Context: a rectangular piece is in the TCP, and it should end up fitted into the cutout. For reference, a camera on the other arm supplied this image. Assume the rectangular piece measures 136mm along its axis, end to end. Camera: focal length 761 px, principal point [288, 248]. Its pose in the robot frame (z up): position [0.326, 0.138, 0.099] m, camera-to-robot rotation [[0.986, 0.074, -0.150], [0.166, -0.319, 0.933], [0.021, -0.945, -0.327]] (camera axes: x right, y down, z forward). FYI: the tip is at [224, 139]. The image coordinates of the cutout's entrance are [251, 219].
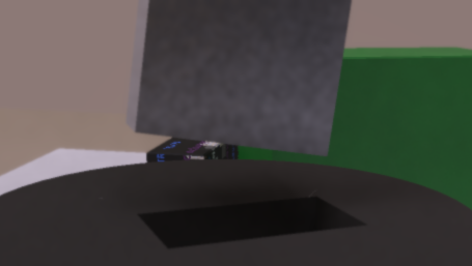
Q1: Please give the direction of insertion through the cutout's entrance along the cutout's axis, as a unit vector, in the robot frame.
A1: [0.00, 0.00, -1.00]
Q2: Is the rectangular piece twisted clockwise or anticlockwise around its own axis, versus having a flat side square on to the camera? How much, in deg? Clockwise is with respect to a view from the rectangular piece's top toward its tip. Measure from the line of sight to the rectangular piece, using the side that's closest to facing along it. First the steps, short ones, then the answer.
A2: Across its tip, its midline runs from [130, 127] to [311, 150]
Square to the camera, that would run from [130, 126] to [315, 152]
So it's rolled about 12° anticlockwise
So: Anticlockwise, 12 degrees
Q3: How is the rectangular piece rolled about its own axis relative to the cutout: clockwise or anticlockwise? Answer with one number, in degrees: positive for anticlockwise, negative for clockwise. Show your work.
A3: Across its tip, its midline runs from [130, 127] to [311, 150]
Matched to the cutout, that would run from [132, 128] to [306, 148]
So it's rolled about 8° clockwise
So: -8
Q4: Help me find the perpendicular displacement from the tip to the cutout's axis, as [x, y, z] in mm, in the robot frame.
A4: [8.6, -11.7, 0.0]
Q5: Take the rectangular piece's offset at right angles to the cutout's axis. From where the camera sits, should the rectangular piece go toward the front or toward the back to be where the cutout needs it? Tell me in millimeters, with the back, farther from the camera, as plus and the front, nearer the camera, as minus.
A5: -13.3 mm
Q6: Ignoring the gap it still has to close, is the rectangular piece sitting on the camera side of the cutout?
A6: No
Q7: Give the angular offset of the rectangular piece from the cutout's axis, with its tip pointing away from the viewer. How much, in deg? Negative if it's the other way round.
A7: -7
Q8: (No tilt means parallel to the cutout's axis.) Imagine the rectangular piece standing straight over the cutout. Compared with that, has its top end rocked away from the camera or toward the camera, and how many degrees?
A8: Away from the camera, 7 degrees.
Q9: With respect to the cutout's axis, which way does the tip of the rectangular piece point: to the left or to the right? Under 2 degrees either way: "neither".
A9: Left
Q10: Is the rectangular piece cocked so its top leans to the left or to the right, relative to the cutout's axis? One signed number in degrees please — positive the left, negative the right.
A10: -8
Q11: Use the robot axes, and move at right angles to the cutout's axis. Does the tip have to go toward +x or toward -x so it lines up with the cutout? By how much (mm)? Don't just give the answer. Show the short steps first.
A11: Move to the right ≈ 5.7 mm, along [0.97, 0.23, 0.00]
Move away from the viewer ≈ -13.3 mm, along [-0.23, 0.97, 0.00]
x: 5.7 × 0.97 + -13.3 × -0.23 = 8.6 mm
So: +x, 8.6 mm
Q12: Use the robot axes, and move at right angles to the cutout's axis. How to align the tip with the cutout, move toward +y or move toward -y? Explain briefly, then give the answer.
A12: Move to the right ≈ 5.7 mm, along [0.97, 0.23, 0.00]
Move away from the viewer ≈ -13.3 mm, along [-0.23, 0.97, 0.00]
y: 5.7 × 0.23 + -13.3 × 0.97 = -11.6 mm
So: -y
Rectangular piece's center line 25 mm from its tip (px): [239, 21]
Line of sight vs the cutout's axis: 73 degrees
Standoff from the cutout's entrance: 14.1 mm
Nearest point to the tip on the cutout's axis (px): [251, 152]
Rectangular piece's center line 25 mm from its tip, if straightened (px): [223, 19]
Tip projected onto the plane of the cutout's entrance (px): [224, 202]
